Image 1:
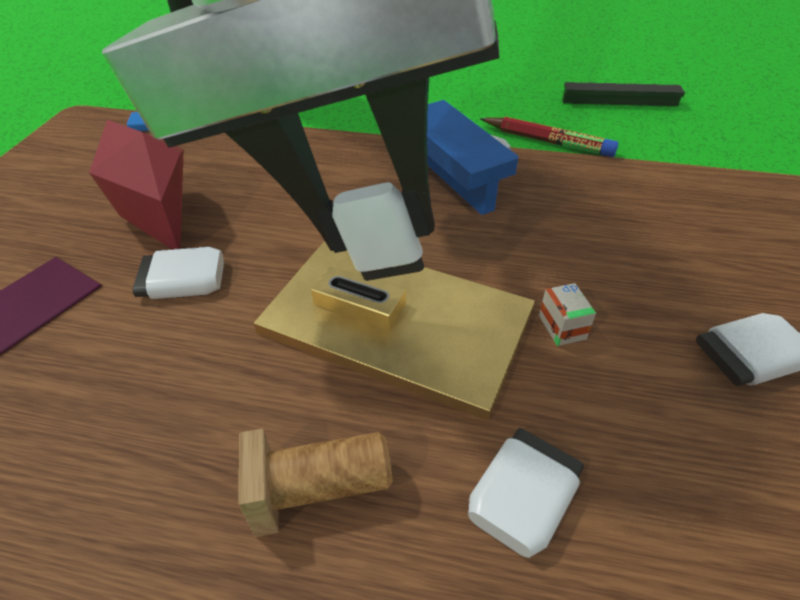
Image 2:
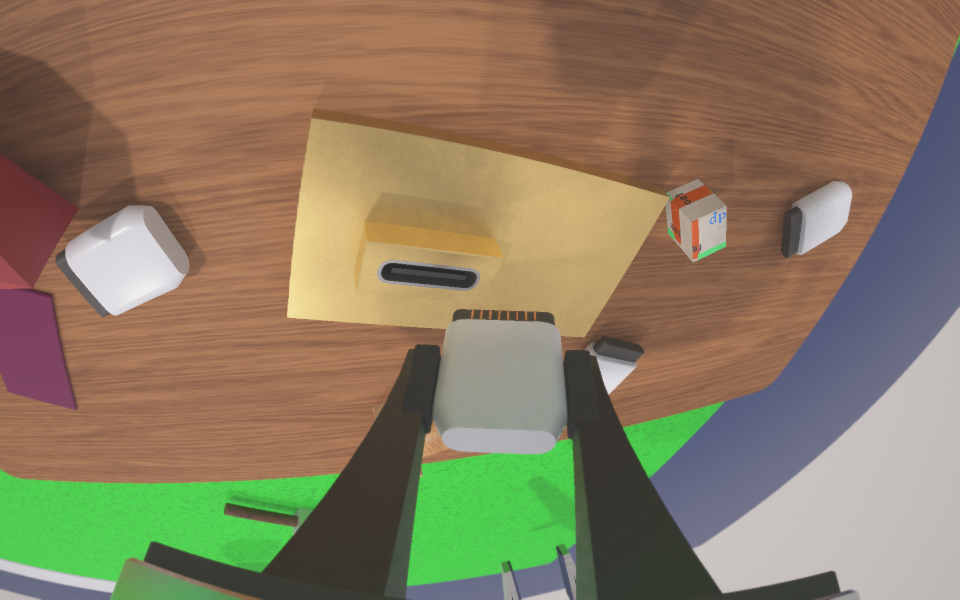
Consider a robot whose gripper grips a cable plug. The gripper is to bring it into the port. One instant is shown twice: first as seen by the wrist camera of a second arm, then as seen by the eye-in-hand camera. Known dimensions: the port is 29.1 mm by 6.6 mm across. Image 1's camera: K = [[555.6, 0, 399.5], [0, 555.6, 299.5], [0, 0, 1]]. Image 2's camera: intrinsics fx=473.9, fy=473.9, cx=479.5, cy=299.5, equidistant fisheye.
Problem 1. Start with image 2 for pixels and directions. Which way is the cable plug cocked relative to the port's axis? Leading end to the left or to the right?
Right
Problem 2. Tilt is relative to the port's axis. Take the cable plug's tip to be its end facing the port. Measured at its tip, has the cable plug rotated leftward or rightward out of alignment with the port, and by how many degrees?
Rightward, 16°
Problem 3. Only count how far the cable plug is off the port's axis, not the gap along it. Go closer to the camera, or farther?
Closer.
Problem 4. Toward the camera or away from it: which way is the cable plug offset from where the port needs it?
Away
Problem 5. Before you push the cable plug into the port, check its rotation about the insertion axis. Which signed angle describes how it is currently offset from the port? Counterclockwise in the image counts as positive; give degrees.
+19°
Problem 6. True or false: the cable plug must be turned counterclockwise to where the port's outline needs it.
False
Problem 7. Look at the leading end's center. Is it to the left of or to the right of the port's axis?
Right
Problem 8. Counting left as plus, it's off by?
-16.3 mm
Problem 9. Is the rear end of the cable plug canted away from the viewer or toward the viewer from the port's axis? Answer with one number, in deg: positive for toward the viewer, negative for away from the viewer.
8
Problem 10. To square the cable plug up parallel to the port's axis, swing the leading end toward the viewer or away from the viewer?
Toward
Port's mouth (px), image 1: (358, 289)
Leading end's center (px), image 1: (393, 272)
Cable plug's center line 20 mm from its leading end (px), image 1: (379, 236)
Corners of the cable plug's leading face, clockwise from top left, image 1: (365, 273), (425, 263), (423, 271), (362, 282)
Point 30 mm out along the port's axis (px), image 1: (354, 240)
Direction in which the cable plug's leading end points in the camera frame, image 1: [0.29, 0.74, 0.60]
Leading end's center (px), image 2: (503, 318)
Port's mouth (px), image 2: (430, 275)
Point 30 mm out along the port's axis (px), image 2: (449, 352)
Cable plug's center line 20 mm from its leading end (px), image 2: (501, 371)
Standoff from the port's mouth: 16.9 mm
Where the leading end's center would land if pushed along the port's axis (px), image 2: (488, 279)
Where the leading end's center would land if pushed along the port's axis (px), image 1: (394, 299)
